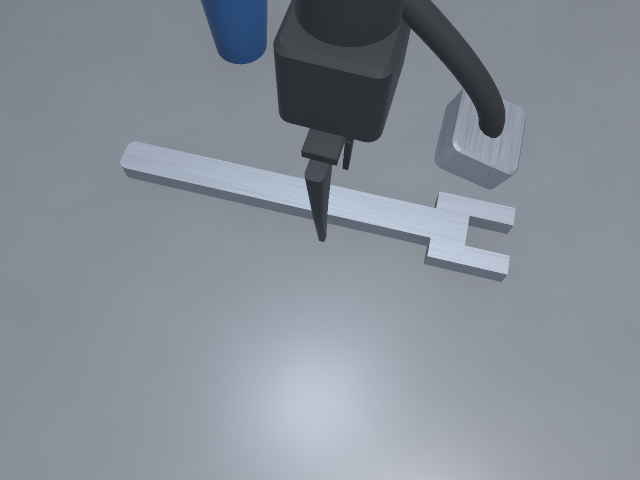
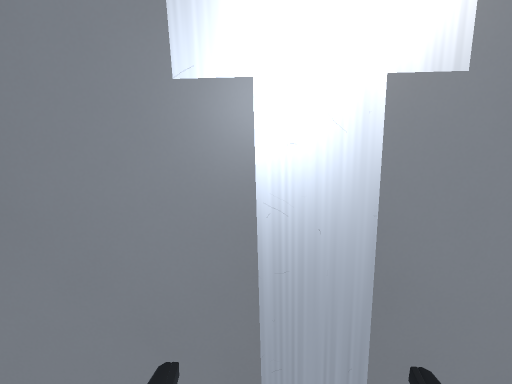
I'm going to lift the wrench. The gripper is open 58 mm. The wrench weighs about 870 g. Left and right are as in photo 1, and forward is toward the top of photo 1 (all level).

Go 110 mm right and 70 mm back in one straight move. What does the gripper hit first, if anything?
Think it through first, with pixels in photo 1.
Path of the gripper's tip: (334, 202) to (495, 293)
Height above the table: 4 mm to 4 mm
After 66 mm, a finger hits the wrench at (426, 206).
Answer: The wrench
